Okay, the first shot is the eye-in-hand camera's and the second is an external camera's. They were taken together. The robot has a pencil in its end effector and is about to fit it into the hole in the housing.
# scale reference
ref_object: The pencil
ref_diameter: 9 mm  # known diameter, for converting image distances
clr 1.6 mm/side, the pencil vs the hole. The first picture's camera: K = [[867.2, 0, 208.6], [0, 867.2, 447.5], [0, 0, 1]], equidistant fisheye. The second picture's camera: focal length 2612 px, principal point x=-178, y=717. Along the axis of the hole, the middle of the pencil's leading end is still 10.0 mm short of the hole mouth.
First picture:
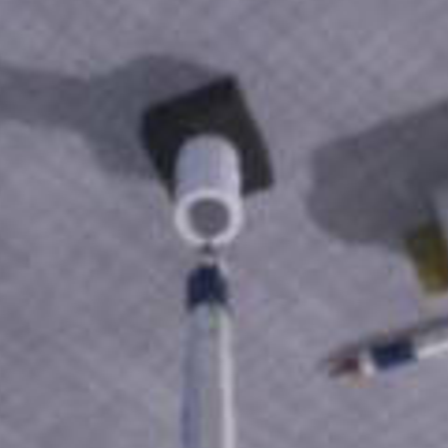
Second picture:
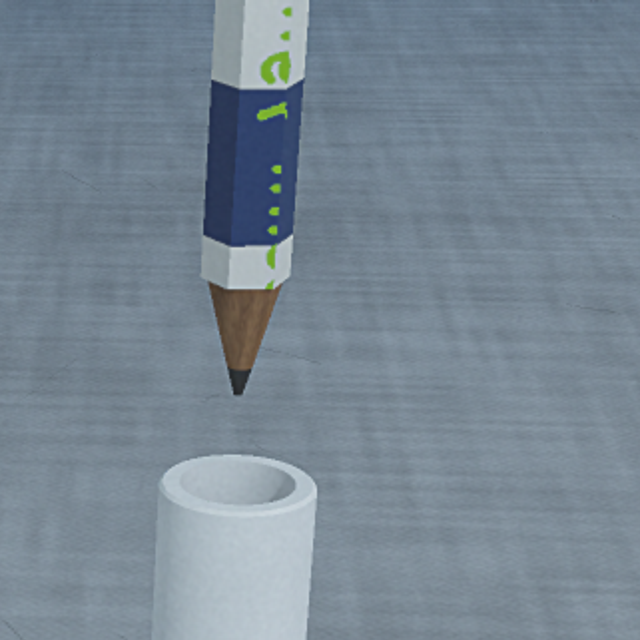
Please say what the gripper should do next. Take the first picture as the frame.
It's lined up and straight, so slide it straight in.
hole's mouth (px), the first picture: x=207, y=218
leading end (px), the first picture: x=207, y=241
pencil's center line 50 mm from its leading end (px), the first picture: x=207, y=372
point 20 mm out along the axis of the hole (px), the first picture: x=207, y=260
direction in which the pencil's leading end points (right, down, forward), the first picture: [0.00, -0.69, 0.72]
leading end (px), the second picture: x=238, y=394
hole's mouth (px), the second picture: x=237, y=482
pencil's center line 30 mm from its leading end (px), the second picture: x=256, y=103
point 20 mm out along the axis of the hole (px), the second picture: x=248, y=298
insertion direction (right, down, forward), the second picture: [0.02, 0.89, 0.46]
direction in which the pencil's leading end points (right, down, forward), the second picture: [0.02, 0.89, 0.46]
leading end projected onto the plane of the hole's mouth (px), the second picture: x=232, y=484
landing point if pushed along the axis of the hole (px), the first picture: x=207, y=221
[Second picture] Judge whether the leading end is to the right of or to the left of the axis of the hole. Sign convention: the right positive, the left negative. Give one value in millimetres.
-1
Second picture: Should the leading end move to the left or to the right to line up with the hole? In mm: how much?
right, 1 mm
